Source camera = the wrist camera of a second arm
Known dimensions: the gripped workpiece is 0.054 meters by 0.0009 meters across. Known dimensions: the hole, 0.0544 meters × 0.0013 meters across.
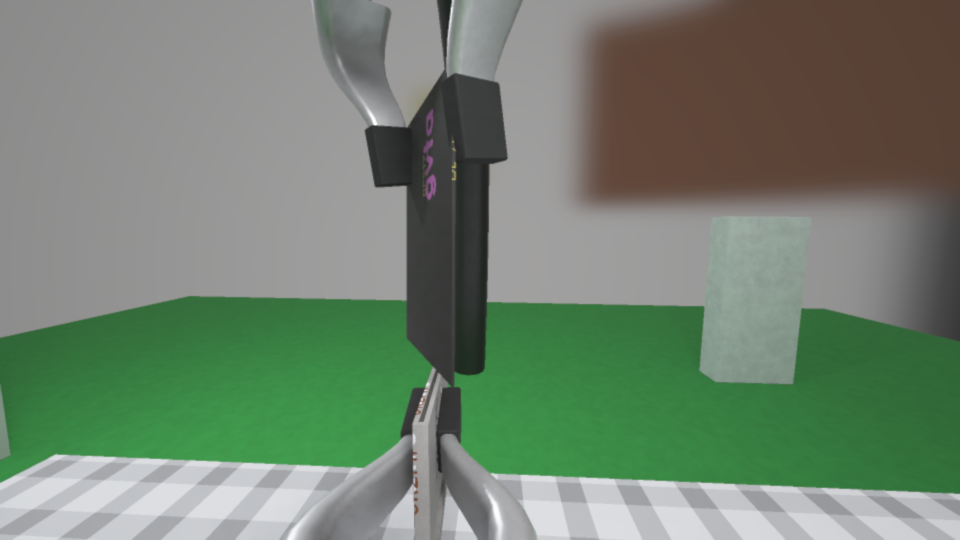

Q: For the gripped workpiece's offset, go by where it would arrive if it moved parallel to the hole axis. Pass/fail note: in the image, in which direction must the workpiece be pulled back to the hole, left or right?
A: Right
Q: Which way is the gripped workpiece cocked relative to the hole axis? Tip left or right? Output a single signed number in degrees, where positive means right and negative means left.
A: -1.0
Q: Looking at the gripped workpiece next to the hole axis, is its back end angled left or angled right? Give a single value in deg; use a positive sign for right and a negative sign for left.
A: 1.0
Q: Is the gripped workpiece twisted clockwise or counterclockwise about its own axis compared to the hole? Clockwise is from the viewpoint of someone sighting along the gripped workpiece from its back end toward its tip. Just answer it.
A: Counterclockwise
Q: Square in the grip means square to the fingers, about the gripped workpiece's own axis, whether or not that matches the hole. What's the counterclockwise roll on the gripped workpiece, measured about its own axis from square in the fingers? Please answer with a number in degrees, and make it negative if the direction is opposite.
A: -17.7
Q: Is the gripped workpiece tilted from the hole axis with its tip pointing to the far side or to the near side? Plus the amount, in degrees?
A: 0.6 degrees to the near side
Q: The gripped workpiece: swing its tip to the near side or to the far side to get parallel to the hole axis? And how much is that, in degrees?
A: 0.6 degrees to the far side
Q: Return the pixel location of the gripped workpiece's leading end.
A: (425, 357)
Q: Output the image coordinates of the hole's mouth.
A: (434, 379)
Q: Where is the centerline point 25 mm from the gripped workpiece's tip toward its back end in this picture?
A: (425, 283)
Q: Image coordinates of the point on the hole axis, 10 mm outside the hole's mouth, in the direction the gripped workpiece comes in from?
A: (433, 350)
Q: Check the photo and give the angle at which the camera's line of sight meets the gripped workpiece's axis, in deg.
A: 72.4
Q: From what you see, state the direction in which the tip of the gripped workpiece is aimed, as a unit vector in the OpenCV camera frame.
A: [-0.01, 1.00, 0.03]
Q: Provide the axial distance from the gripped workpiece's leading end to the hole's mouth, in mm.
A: 8
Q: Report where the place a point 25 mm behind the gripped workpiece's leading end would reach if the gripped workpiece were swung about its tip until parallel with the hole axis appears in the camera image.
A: (424, 283)
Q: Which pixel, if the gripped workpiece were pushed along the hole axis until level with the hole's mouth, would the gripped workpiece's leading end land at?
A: (425, 379)
